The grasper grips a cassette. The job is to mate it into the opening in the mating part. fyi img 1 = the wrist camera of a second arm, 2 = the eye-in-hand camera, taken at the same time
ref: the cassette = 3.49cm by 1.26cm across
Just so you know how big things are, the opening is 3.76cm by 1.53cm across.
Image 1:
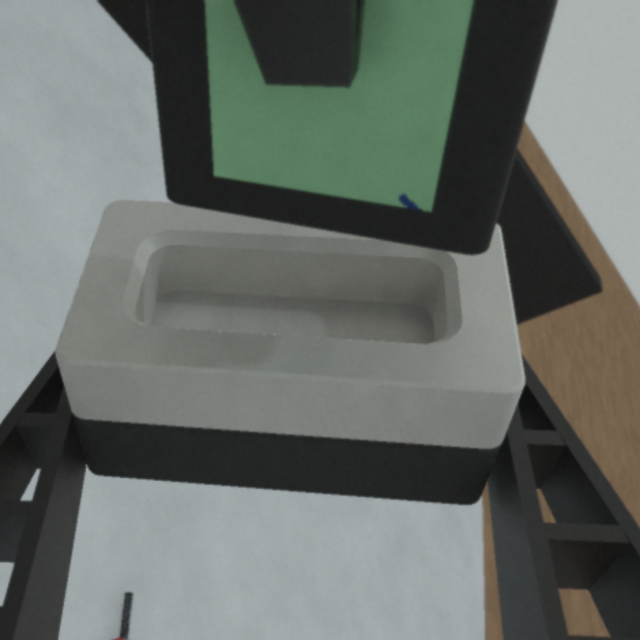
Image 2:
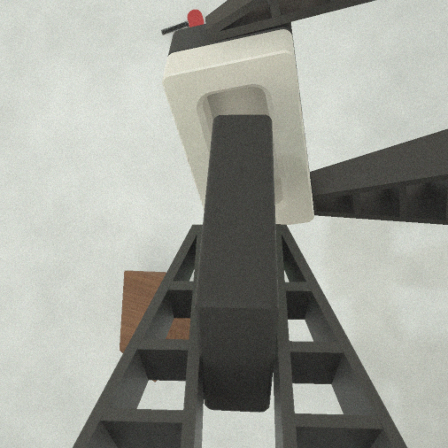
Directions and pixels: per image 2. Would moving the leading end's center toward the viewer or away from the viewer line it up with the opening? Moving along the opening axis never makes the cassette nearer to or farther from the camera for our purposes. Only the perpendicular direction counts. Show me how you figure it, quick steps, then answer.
Image 2: leading end at (241, 177), opening at (245, 157)
Image 1: leading end at (330, 197), opening at (291, 282)
Let g be the gap along the axis, d the offset away from image 2's camera, and s the offset to the right in image 2
s ≈ -0.8 mm
In image 2 it looks 4.6 mm out along the axis: 0.6 g + 0.8 d = 4.6
In image 1 it looks 3.9 mm across the axis (right is positive): -0.97 d - 0.24 s = 3.9
Solving: g = 12.8 mm, d = -3.8 mm
So: away
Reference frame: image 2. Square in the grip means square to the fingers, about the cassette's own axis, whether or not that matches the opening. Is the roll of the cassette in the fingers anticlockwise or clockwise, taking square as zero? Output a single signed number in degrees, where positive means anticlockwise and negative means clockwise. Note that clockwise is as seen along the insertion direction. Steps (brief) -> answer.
Across its leading end, its midline runs from (217, 177) to (266, 177)
Square in the fingers, that would run from (217, 177) to (266, 177)
So it's rolled about 0°
So: 0
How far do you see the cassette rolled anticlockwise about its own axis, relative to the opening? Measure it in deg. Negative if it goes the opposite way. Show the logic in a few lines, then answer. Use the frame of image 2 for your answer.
Across its leading end, its midline runs from (217, 177) to (266, 177)
Matched to the opening, that would run from (218, 181) to (265, 174)
So it's rolled about 11° clockwise
So: -11
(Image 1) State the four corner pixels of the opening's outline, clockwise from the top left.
(151, 235), (444, 250), (451, 337), (128, 317)
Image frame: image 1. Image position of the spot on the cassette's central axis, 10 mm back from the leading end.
(337, 114)
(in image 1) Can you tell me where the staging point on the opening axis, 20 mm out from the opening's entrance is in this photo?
(297, 137)
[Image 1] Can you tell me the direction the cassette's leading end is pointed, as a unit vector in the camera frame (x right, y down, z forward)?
[0.02, 0.65, 0.76]
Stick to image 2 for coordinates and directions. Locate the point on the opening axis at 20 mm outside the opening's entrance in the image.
(244, 210)
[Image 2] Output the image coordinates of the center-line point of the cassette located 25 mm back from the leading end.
(239, 255)
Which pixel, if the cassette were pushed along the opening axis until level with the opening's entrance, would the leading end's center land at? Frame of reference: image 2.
(242, 145)
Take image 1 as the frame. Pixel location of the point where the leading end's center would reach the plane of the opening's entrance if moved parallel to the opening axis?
(323, 284)
